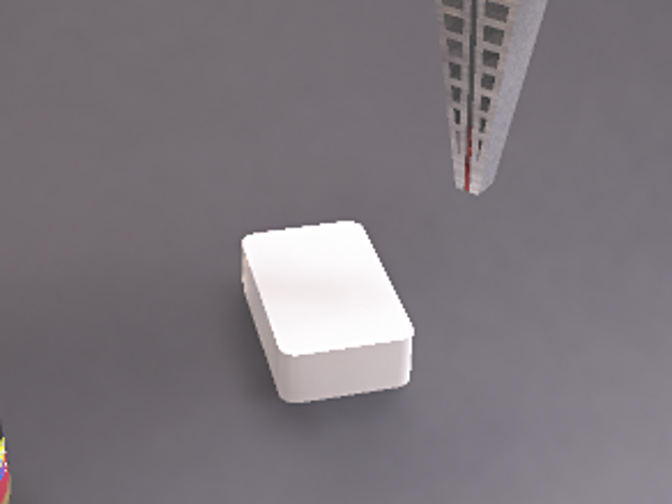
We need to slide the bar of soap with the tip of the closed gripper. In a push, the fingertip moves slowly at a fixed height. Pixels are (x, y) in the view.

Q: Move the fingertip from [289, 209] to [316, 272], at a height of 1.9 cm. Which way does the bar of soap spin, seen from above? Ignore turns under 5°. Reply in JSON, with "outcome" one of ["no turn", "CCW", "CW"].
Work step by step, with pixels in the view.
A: In the view, it goes mostly down.
The center of mass is at [322, 306]. Projected to the push's height, it's at [323, 291].
The push's line passes through the center of mass.
Pushing down, through the center of mass, slides it with almost no turn.
Answer: {"outcome": "no turn"}
